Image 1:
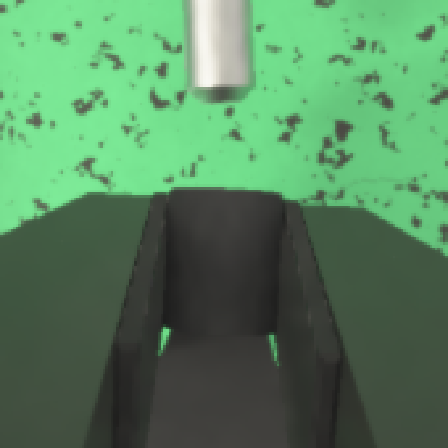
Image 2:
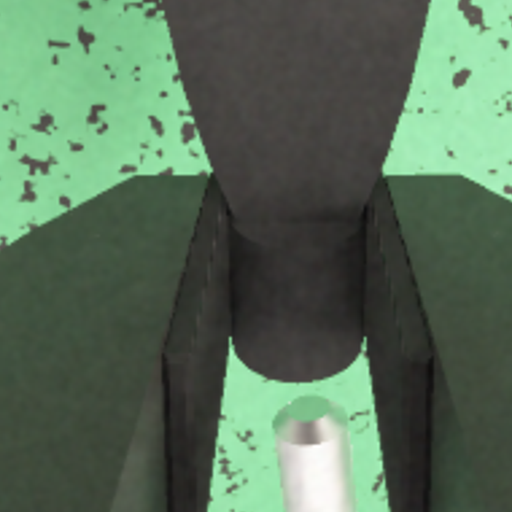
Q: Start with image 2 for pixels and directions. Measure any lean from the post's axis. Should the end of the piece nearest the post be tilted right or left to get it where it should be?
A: right
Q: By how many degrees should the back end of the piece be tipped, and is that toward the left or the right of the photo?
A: 5°, toward the left.
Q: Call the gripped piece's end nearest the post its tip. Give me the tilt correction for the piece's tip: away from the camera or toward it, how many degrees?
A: Toward the camera, 6°
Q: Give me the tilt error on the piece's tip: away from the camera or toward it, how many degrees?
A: Away from the camera, 6°
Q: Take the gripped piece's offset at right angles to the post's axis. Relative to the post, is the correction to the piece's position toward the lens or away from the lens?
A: Away from the lens
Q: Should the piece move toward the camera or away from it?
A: away
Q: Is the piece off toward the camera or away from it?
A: toward
